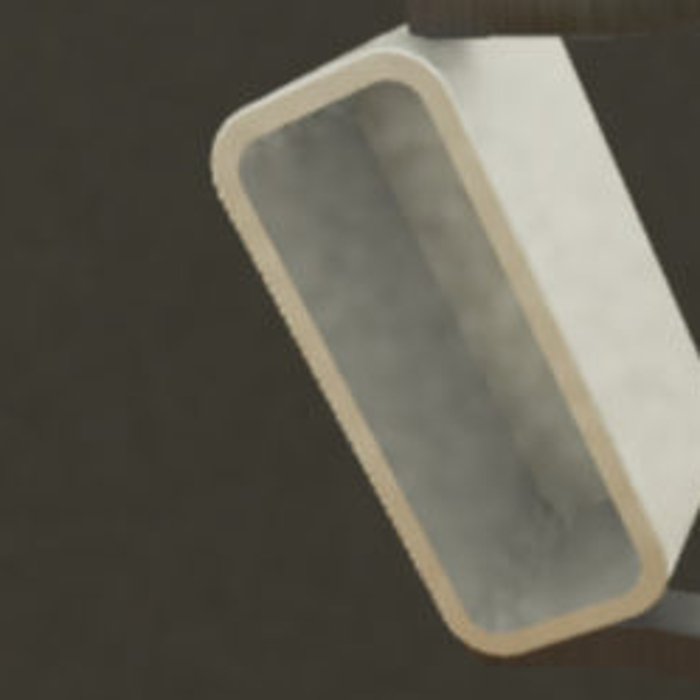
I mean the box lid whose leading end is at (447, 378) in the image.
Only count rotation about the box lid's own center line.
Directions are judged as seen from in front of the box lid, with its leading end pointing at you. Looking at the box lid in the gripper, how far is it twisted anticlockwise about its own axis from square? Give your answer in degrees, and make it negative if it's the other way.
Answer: 23.3
